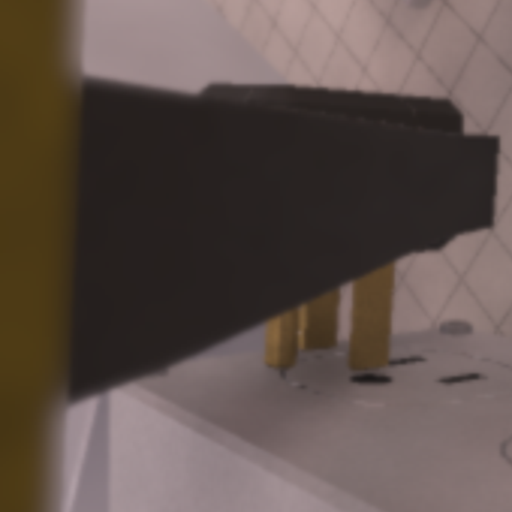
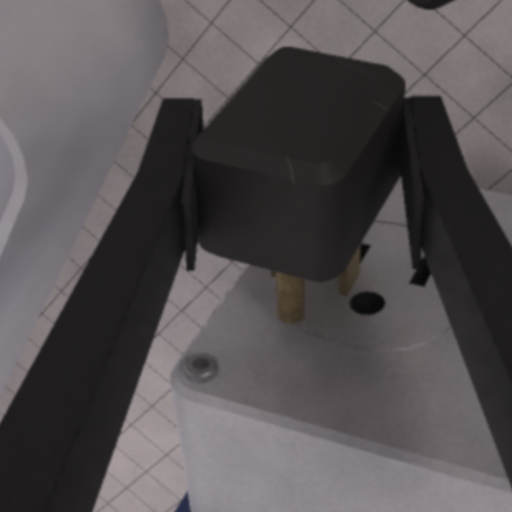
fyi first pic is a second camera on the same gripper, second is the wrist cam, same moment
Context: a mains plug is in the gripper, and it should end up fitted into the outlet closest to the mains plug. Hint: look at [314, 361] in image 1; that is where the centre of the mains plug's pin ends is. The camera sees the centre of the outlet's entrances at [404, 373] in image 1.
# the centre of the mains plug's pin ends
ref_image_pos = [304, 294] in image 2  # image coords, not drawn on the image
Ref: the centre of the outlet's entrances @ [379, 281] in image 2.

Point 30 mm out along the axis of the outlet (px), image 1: [407, 162]
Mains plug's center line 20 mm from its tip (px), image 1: [322, 225]
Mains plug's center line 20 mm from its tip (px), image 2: [303, 201]
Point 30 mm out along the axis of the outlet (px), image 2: [374, 139]
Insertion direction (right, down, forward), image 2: [0.06, 0.83, 0.55]
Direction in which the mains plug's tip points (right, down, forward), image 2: [0.01, 0.84, 0.54]
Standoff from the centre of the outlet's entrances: 0.7 mm
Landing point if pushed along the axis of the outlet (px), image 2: [304, 297]
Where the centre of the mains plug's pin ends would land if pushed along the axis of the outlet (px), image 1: [313, 366]
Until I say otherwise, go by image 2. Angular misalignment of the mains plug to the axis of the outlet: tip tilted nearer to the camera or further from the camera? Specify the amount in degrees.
0°
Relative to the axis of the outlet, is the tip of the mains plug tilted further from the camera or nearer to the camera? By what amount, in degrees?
0°
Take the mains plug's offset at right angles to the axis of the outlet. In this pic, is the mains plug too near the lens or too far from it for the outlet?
Too near
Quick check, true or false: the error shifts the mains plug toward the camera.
True
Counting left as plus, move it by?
-13.1 mm
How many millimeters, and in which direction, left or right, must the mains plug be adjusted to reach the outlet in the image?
13.1 mm, right
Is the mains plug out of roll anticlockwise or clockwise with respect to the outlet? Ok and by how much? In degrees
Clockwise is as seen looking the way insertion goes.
1° anticlockwise
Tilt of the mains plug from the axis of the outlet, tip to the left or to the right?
Left
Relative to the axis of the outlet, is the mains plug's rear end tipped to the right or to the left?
Right
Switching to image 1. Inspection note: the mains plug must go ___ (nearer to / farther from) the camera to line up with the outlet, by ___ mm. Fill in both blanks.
Nearer to, 3.7 mm
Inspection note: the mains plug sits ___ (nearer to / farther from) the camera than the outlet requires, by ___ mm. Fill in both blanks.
Farther from, 3.7 mm
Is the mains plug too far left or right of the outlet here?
left
